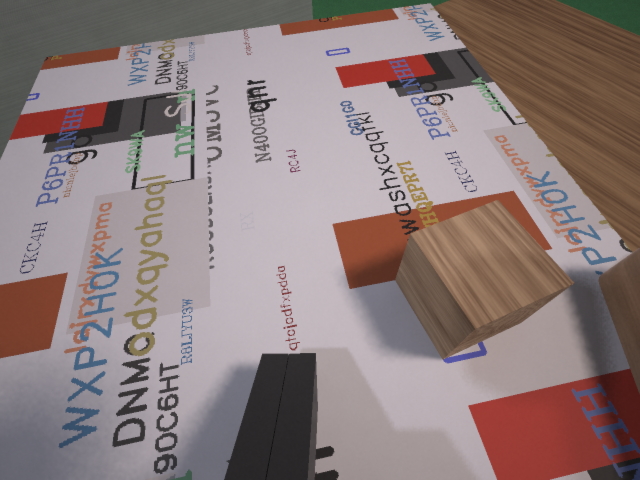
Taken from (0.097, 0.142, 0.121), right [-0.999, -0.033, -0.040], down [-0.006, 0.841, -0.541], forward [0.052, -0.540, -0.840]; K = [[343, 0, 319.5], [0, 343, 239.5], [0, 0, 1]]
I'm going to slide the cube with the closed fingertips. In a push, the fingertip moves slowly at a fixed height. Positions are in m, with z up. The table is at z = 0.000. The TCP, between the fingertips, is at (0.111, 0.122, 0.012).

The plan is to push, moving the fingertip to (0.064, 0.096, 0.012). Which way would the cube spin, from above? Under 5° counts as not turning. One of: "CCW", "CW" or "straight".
straight

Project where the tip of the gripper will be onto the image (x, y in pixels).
(437, 303)

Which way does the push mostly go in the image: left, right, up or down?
right
